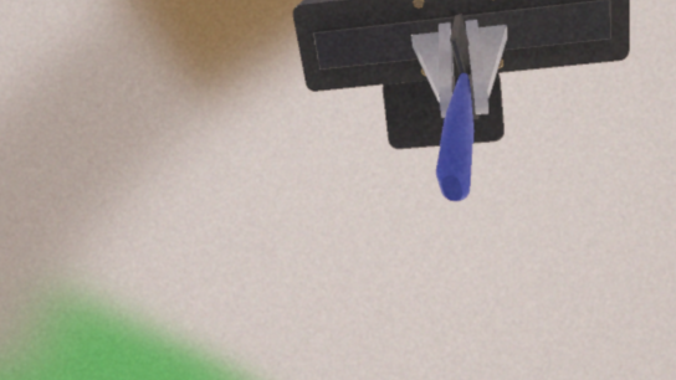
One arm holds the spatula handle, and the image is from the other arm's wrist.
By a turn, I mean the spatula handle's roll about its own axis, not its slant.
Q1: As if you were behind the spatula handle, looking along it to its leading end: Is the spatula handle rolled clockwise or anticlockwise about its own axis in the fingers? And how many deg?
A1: 10° clockwise
